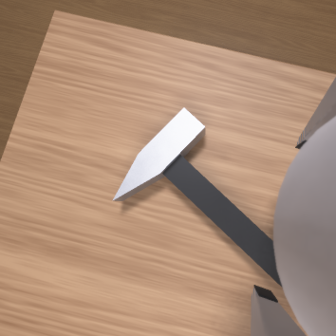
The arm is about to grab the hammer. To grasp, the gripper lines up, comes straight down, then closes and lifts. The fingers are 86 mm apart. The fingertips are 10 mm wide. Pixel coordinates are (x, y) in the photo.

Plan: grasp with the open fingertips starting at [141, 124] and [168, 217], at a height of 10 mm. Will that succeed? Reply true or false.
true
